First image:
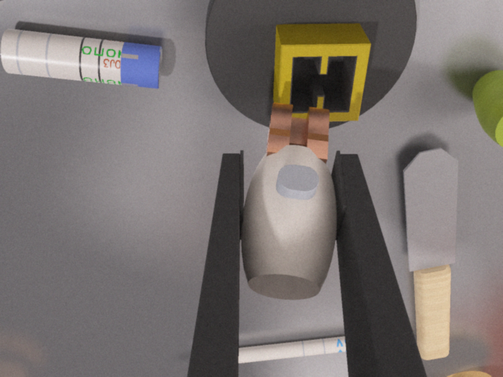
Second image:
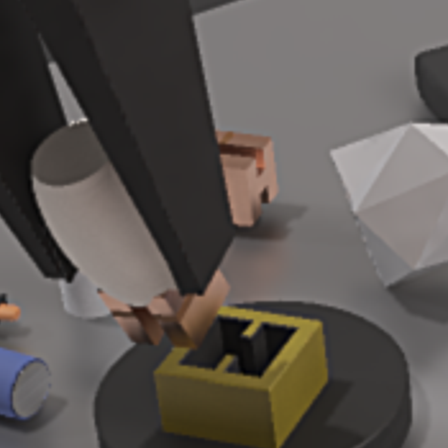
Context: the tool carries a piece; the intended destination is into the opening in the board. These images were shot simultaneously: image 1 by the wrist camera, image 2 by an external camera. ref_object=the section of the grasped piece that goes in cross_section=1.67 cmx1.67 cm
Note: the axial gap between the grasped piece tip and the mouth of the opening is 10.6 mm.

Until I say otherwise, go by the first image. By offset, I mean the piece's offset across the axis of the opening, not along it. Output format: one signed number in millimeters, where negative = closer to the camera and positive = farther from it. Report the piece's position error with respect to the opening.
4
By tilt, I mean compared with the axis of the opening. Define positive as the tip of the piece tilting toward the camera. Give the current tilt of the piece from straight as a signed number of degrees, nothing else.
16
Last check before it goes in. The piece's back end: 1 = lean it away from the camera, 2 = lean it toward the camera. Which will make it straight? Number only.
2
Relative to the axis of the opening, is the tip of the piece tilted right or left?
Right
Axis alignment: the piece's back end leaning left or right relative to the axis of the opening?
Left
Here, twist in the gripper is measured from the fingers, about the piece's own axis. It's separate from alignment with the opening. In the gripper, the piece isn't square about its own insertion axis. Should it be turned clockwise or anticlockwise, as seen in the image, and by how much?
anticlockwise, 3°
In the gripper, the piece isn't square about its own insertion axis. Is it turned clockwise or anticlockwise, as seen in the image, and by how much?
clockwise, 3°
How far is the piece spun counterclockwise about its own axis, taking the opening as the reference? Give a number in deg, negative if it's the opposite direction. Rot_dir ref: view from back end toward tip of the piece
-4
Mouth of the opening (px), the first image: (322, 85)
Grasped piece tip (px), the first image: (297, 122)
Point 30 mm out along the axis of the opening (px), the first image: (339, 139)
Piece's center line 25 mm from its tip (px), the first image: (291, 192)
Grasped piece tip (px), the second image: (182, 317)
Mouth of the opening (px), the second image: (238, 345)
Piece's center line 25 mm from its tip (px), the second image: (133, 243)
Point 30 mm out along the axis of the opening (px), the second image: (223, 230)
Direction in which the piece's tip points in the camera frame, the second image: [0.22, 0.66, 0.72]
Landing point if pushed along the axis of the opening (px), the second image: (188, 357)
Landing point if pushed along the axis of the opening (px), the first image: (293, 105)
